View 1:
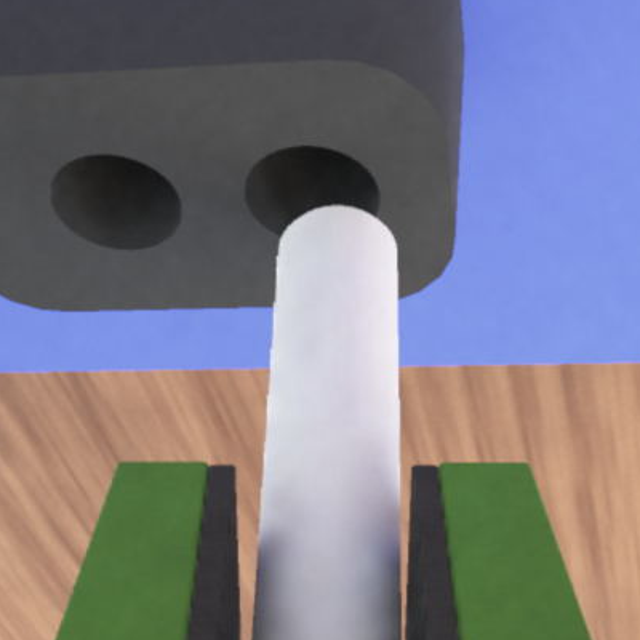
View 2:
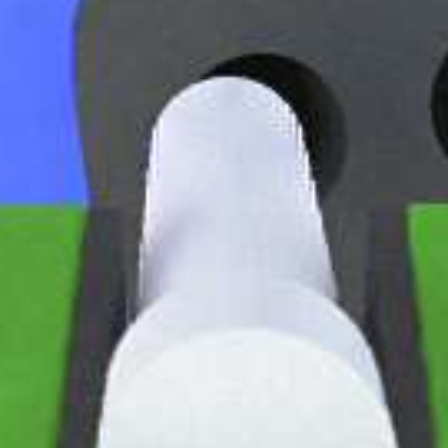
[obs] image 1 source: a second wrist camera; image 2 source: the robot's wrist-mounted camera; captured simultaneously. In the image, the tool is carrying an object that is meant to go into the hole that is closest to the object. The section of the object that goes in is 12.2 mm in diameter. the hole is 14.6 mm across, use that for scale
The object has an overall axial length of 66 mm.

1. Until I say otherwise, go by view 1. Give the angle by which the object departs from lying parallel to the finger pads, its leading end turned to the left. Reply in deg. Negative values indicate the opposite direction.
-1
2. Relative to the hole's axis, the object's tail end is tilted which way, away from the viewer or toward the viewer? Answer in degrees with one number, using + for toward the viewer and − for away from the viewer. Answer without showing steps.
6
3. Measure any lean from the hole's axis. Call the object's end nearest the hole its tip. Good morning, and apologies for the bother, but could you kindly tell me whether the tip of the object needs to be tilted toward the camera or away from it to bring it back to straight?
Toward
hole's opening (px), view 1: [312, 196]
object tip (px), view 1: [337, 247]
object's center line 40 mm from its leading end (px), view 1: [329, 555]
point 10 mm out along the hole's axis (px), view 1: [303, 266]
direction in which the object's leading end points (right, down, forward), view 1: [0.04, -0.74, 0.67]
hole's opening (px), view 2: [260, 140]
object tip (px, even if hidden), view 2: [227, 150]
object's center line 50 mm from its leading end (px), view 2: [240, 360]
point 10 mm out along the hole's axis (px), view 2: [272, 157]
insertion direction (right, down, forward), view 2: [-0.07, -0.14, 0.99]
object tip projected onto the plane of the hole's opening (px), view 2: [221, 139]
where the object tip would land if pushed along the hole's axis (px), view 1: [343, 199]
